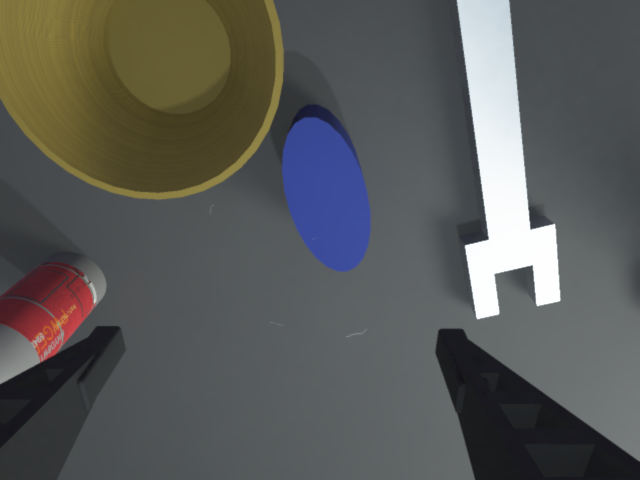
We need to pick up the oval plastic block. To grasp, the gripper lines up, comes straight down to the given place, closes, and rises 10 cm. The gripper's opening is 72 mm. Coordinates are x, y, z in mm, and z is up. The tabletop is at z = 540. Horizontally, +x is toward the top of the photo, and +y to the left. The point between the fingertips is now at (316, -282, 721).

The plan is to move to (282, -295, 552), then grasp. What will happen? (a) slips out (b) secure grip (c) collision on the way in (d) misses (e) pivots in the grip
b
